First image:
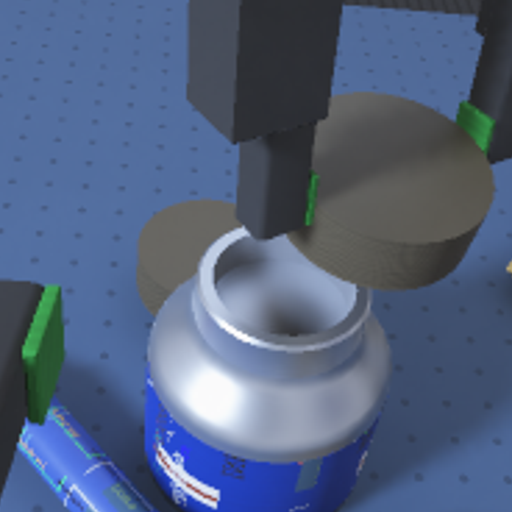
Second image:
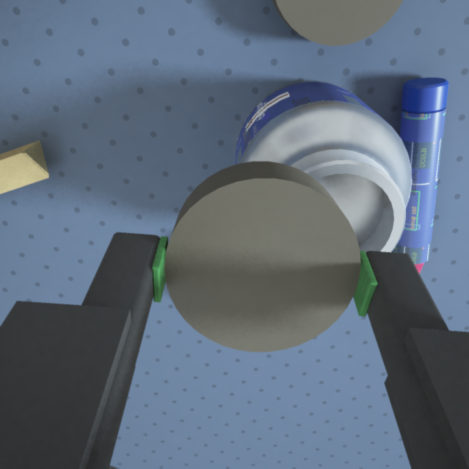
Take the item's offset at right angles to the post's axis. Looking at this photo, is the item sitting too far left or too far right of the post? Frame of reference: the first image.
It's sitting too far right.

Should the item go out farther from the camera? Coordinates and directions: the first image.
No

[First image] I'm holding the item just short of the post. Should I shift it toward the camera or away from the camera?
I should shift it toward the camera.

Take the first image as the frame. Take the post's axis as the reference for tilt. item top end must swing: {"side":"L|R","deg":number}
{"side":"L","deg":4}

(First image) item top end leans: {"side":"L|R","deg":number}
{"side":"R","deg":4}

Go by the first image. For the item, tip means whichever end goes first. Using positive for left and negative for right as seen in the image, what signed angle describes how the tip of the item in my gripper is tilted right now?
4°

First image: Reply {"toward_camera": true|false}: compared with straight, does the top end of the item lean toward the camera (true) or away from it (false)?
{"toward_camera": true}

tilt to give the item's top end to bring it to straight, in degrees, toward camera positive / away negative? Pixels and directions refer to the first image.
-5°
